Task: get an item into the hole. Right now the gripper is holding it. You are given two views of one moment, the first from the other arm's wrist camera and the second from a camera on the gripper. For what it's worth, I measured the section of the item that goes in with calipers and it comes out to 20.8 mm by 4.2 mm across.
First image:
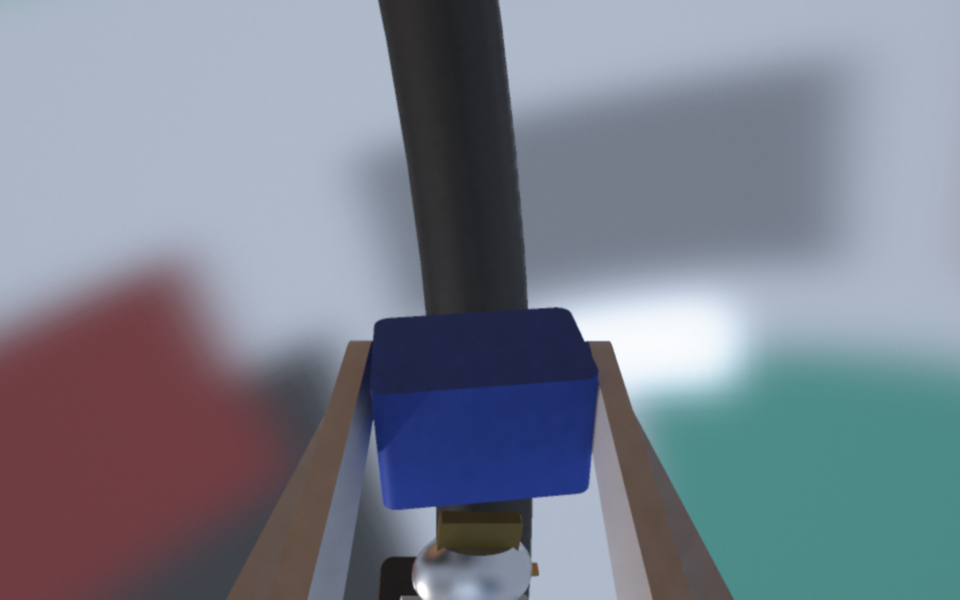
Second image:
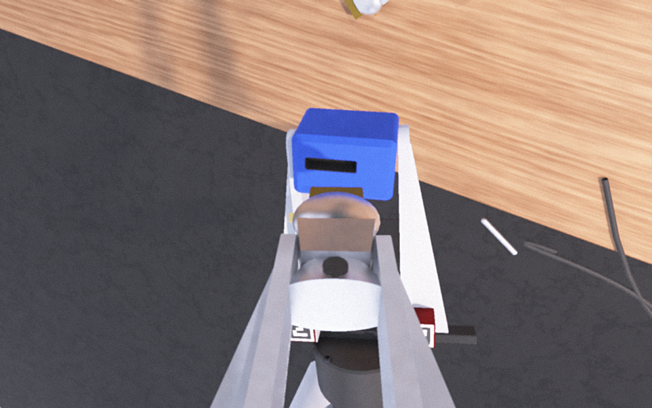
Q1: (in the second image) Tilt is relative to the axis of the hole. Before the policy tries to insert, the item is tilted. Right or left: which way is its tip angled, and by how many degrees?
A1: Left, 8 degrees
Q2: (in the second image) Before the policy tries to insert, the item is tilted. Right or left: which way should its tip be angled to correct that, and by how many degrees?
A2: Right, 8 degrees
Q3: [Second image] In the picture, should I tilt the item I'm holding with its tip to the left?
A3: No
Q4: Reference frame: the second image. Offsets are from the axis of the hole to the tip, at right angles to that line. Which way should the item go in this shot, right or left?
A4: It should go left.
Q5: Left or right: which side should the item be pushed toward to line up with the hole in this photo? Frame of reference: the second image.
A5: left
